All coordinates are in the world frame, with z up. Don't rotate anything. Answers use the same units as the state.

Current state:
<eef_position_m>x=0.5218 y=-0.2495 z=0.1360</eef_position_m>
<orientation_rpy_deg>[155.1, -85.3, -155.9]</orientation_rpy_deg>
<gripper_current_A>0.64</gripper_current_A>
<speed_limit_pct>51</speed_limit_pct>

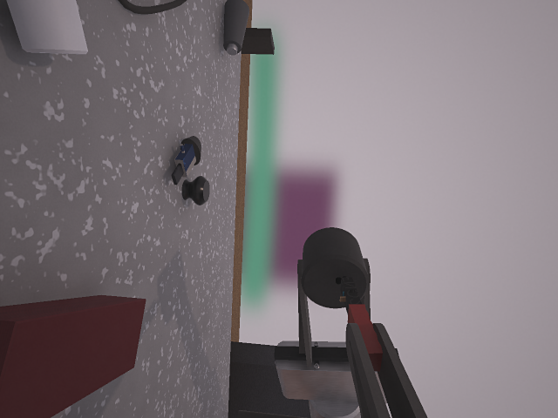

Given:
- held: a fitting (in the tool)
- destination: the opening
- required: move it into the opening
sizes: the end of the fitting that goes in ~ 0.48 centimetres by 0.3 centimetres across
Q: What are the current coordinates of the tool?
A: x=0.5218 y=-0.2495 z=0.1360
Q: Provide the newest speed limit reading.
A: 51%
